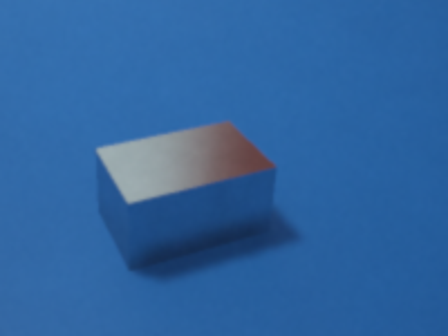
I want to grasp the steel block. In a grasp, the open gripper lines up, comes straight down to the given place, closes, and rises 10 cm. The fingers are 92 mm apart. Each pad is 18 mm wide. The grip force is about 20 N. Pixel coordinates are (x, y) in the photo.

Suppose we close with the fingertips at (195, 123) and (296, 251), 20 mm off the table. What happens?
It's held firmly, and lifts cleanly.
